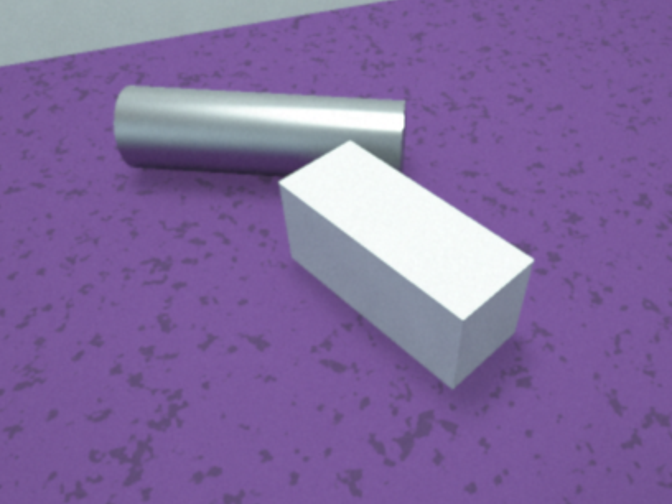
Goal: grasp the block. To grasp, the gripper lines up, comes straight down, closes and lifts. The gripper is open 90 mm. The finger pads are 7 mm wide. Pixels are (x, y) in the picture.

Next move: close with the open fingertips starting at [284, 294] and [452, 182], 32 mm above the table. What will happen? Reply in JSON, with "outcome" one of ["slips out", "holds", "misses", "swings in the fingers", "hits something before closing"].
{"outcome": "holds"}
